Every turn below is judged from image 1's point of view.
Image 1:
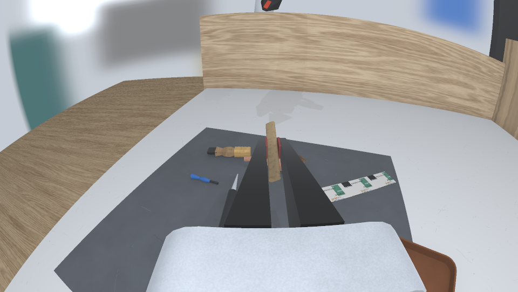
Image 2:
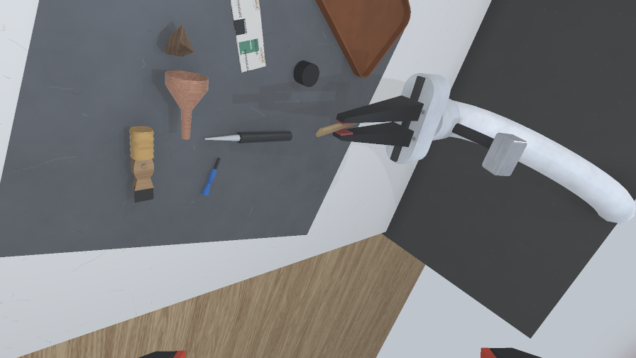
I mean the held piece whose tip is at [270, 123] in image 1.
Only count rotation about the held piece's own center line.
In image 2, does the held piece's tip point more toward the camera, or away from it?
Toward
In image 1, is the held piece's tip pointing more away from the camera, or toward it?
Away
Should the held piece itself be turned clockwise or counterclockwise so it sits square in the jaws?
Clockwise
